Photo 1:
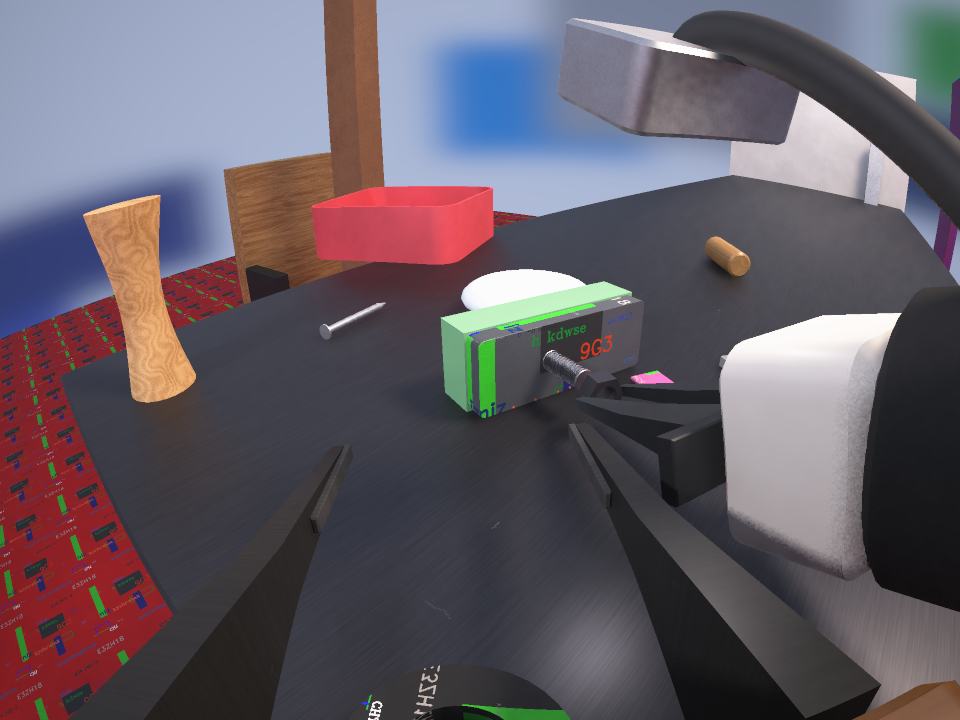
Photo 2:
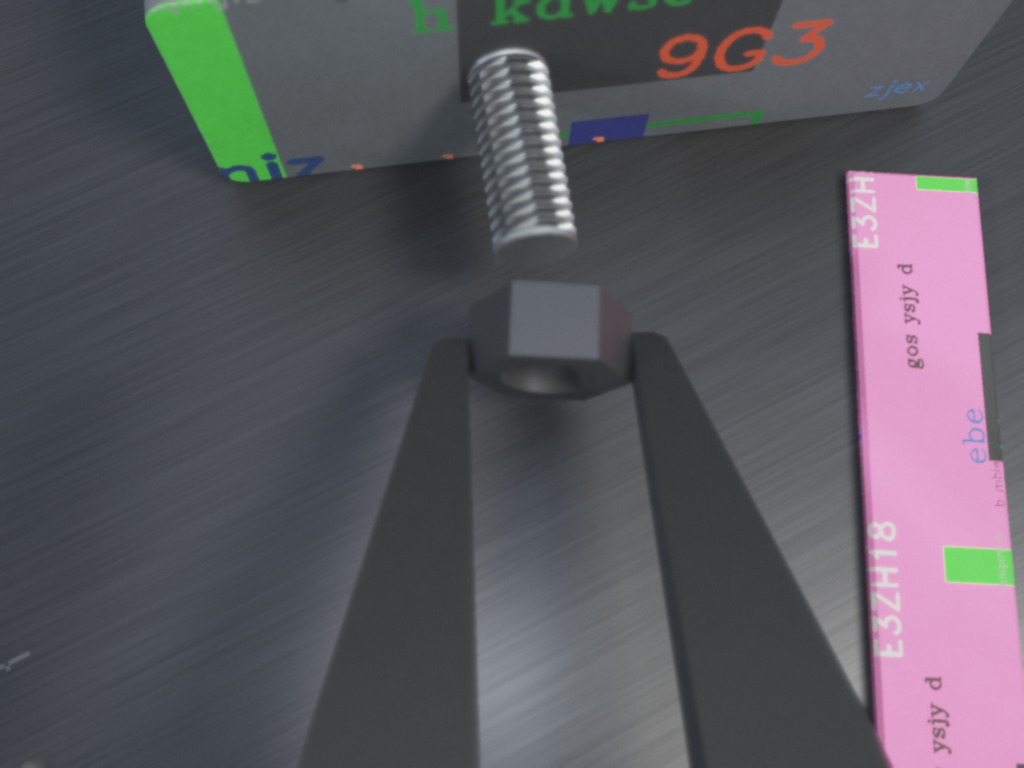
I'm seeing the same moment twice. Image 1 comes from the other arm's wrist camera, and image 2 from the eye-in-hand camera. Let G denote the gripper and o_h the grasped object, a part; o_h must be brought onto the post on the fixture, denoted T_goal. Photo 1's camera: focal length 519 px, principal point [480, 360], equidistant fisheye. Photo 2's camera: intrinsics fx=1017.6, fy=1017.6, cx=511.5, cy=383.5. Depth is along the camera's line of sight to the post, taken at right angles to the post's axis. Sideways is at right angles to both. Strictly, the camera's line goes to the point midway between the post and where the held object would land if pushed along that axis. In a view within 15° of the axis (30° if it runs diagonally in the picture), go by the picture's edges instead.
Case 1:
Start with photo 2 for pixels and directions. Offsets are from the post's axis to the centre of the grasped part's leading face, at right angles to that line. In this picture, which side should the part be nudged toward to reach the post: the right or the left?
It should be nudged toward the left.

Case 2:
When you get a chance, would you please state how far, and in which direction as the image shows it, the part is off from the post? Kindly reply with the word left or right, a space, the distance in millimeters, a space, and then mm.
right 0.6 mm

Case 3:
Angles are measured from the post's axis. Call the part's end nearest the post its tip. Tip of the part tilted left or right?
Right

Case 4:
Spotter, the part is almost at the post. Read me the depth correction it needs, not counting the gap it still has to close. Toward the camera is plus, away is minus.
+1.6 mm
